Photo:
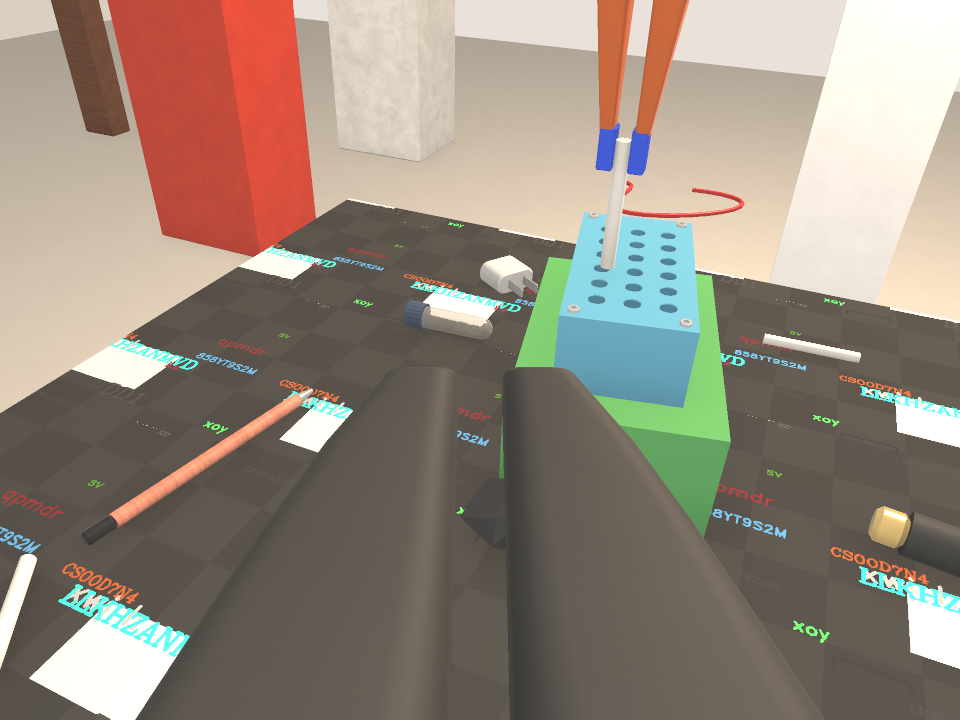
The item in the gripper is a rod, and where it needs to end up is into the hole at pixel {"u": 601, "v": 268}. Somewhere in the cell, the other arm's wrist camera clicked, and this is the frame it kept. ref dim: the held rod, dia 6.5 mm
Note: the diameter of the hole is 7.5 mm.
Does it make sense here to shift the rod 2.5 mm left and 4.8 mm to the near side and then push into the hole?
Not yet. That move goes the wrong way. Shift the rod 2.5 mm left and 4.8 mm to the far side. Then push it straight in.
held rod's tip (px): [607, 266]
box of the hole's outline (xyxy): [593, 264, 609, 271]
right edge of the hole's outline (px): [609, 269]
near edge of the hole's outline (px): [600, 271]
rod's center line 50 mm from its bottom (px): [621, 158]
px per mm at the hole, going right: 2.2
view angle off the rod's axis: 64°
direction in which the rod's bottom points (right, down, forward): [-0.03, 0.83, 0.56]
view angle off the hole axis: 64°
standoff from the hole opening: 3.7 mm
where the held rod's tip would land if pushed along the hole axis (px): [606, 273]
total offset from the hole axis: 5.4 mm
